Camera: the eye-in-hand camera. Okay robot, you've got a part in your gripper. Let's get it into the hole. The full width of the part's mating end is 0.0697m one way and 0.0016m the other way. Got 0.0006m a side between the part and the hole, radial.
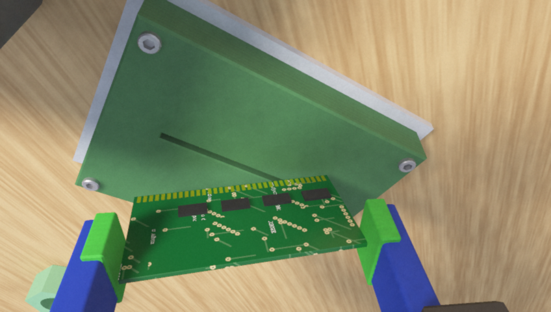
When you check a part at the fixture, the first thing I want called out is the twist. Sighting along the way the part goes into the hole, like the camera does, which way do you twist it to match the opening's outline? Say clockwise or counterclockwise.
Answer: clockwise
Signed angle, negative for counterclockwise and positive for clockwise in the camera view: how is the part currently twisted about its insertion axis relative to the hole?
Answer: -29.7°
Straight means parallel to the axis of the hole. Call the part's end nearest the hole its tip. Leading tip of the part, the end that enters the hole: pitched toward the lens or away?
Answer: Away
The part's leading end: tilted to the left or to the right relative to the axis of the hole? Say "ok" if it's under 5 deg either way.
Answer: Left
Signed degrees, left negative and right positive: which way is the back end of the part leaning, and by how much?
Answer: +9.1°
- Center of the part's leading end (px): (234, 186)
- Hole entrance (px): (251, 171)
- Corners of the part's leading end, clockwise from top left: (138, 196), (323, 174), (322, 178), (139, 199)
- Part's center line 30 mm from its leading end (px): (246, 241)
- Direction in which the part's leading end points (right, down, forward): [-0.20, -0.47, 0.86]
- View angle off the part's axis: 33.6 deg
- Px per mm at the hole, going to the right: 2.6
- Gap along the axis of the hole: 8 mm
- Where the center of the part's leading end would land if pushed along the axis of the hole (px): (236, 171)
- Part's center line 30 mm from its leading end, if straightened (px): (229, 261)
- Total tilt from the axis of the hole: 19.6 deg
